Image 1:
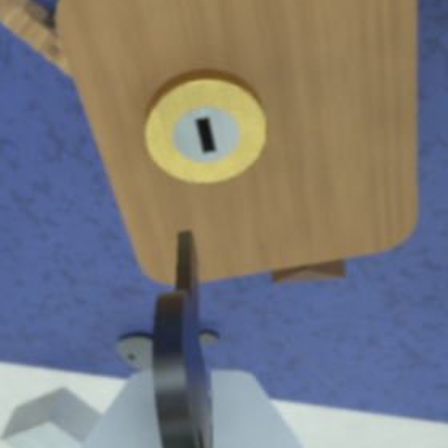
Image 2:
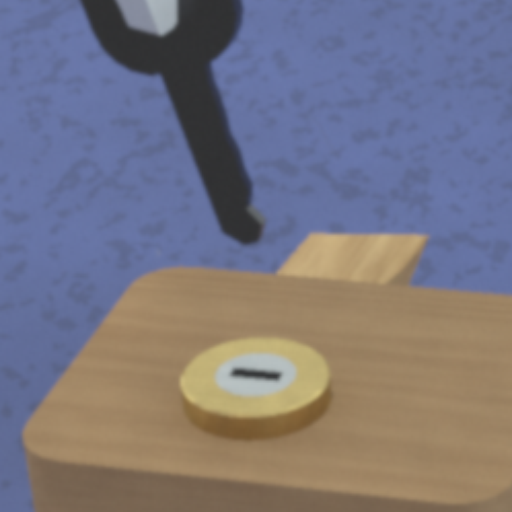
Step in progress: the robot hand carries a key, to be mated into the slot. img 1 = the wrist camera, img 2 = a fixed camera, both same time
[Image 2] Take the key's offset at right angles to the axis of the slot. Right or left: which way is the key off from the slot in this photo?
It's off to the right.
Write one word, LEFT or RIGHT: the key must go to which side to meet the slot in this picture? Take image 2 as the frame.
LEFT
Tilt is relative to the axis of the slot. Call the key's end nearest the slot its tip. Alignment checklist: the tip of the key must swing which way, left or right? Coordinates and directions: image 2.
left
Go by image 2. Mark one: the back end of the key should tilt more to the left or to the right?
right
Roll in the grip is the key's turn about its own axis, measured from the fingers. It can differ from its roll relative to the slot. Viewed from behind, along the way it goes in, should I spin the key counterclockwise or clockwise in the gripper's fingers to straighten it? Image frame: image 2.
clockwise
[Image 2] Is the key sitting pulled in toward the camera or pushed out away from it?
Pulled in toward the camera, 6.1 mm.
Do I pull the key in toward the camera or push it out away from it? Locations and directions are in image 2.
Push it out away from the camera, 6.1 mm.
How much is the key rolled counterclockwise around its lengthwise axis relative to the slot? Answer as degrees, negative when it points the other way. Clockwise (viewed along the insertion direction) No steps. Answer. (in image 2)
-2
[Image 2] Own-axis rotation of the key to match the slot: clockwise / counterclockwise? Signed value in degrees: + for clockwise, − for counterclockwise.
-2
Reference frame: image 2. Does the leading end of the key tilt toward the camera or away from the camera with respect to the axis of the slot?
toward
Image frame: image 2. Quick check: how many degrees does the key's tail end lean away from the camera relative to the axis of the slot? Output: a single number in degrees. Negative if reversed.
7
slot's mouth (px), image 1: x=205, y=135
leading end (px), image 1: x=188, y=245
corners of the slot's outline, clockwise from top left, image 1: x=194, y=119, x=208, y=116, x=216, y=151, x=203, y=153
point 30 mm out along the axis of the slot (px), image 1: x=214, y=227
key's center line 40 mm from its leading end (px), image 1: x=187, y=381
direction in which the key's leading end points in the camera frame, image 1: [0.00, -0.32, 0.95]
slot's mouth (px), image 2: x=255, y=374
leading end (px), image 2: x=253, y=240
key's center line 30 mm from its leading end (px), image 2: x=190, y=76
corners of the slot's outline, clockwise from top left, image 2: x=233, y=367, x=283, y=372, x=278, y=381, x=228, y=376
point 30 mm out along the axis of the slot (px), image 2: x=245, y=227
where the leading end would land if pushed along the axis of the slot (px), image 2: x=263, y=391
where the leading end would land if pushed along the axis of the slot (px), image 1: x=184, y=150
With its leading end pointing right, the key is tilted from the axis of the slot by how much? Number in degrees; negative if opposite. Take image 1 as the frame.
1
